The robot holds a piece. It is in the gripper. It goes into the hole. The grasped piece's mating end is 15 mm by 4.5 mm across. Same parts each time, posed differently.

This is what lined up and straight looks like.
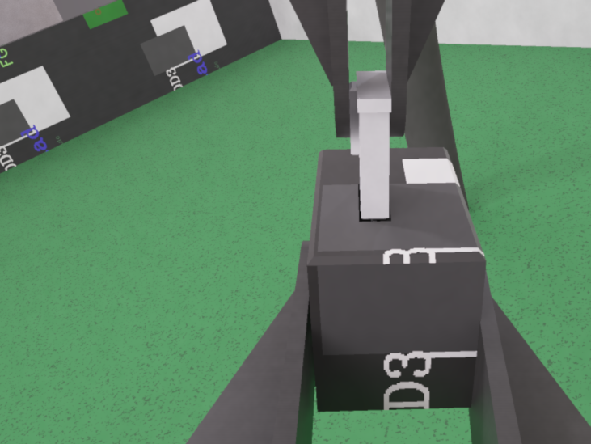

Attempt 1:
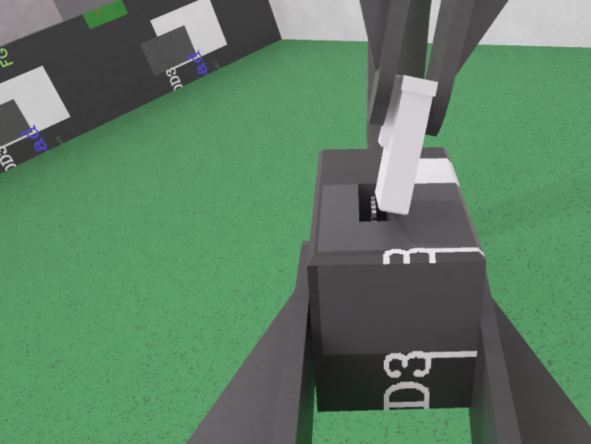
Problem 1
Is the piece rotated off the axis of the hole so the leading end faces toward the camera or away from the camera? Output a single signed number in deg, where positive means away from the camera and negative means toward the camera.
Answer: -15
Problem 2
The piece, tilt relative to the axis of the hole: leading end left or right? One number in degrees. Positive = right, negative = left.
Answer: -11
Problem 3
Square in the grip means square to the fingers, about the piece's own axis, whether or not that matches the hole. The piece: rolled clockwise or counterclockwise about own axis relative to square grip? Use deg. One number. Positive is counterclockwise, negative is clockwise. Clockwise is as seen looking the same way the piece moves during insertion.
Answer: 0
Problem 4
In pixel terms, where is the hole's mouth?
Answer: (373, 201)
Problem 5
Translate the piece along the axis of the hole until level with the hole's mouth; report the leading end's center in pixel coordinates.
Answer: (390, 217)
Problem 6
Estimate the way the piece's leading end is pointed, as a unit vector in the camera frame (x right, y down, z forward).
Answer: [-0.19, 0.94, 0.29]

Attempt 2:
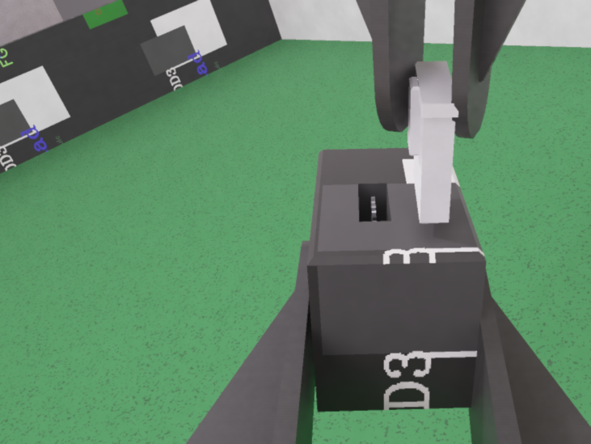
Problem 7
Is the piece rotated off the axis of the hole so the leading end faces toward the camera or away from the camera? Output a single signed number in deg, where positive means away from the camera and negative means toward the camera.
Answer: 6
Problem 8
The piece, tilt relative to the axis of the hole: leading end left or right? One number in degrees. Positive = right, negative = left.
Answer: 0
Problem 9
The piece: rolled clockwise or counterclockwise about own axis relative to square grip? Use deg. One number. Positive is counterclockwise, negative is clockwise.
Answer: 20
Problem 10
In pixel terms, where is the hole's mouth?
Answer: (373, 201)
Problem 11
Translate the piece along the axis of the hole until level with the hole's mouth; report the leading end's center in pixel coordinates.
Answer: (429, 213)
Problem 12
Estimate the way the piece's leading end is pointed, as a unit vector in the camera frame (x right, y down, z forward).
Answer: [0.02, 0.78, 0.62]

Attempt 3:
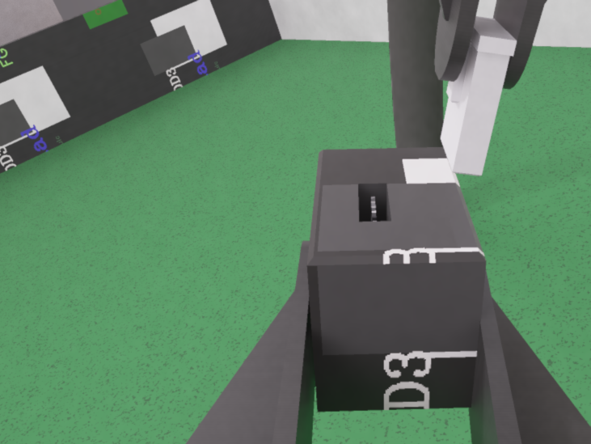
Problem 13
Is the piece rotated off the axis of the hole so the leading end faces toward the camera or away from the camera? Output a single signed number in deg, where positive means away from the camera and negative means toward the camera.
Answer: -1
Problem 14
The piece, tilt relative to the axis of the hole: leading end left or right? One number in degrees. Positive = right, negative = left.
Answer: -8
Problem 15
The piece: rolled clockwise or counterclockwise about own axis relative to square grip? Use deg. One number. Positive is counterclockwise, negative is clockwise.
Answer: 0
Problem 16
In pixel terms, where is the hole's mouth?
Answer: (373, 201)
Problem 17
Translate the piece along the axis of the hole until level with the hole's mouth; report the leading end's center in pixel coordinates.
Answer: (456, 212)
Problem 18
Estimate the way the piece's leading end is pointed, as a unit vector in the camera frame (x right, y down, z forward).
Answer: [-0.14, 0.85, 0.52]

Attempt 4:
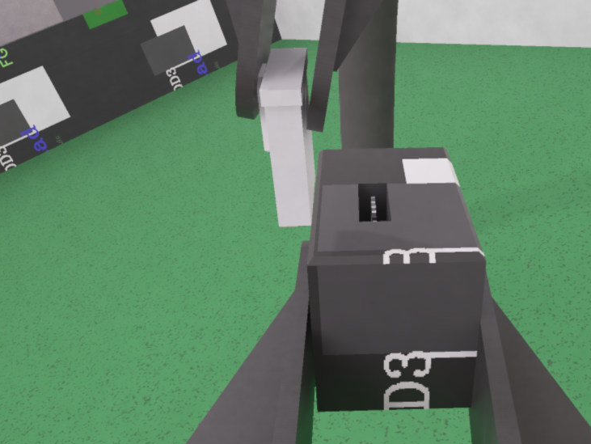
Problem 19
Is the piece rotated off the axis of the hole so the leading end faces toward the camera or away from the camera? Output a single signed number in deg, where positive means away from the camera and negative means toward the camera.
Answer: 5
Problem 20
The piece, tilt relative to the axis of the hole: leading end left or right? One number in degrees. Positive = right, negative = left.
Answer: 1
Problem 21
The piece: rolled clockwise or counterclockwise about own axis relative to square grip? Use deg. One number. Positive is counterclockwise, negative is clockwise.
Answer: 2
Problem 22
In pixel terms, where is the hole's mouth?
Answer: (373, 201)
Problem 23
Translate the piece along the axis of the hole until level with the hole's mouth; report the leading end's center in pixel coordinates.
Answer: (301, 242)
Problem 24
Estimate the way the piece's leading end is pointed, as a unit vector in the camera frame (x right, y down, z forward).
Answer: [0.02, 0.80, 0.60]

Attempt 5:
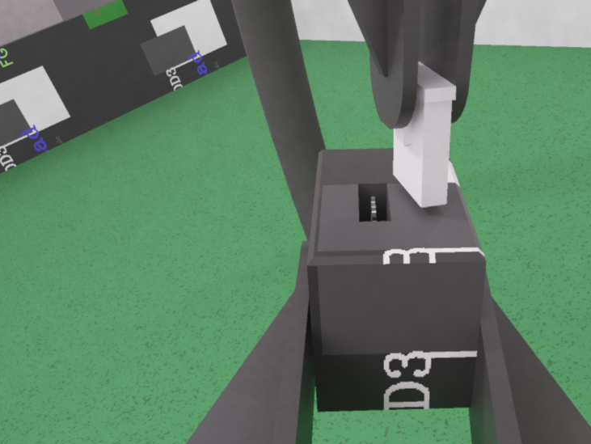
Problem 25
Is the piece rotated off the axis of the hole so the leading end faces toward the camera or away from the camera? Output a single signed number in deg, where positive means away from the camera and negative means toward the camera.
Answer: 0
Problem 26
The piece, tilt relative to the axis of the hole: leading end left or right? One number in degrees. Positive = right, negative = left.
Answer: 0
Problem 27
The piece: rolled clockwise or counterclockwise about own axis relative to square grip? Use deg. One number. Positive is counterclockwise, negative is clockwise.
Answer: 0
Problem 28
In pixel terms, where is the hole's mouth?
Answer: (373, 201)
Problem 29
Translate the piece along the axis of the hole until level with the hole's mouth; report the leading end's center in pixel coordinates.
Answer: (418, 194)
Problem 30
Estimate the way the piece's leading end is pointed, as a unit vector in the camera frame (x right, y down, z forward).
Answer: [0.01, 0.85, 0.53]

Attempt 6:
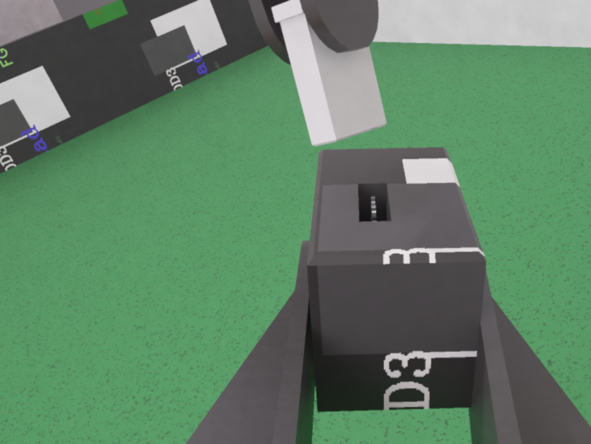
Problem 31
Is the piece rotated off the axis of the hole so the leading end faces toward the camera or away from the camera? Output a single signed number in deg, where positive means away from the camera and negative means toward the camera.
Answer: -16
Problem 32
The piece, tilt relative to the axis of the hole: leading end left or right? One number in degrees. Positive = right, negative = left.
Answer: 13
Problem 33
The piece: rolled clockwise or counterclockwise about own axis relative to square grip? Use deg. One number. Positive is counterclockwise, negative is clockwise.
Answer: 0
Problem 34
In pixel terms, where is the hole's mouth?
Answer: (373, 201)
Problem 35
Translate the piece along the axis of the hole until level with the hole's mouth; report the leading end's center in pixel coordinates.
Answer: (353, 214)
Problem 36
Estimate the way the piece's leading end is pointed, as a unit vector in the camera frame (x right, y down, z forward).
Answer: [0.23, 0.93, 0.27]

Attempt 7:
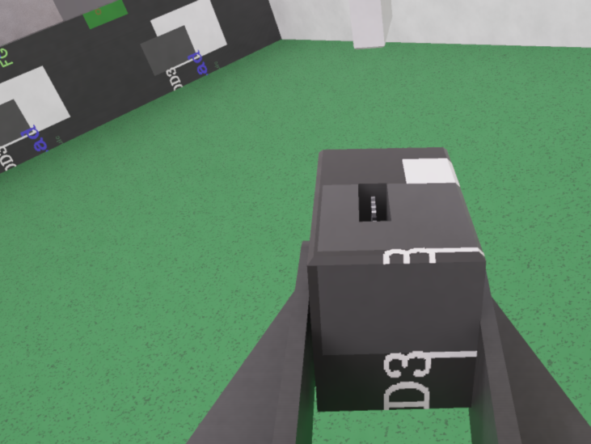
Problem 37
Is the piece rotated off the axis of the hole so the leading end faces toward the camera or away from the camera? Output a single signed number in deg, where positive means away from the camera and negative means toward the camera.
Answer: 5
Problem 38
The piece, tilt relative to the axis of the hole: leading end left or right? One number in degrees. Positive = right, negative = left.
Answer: 5
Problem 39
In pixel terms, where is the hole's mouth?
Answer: (373, 201)
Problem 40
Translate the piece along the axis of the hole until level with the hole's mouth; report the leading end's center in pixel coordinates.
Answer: (375, 195)
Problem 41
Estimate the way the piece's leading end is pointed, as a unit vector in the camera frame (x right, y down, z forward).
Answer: [0.10, 0.79, 0.60]
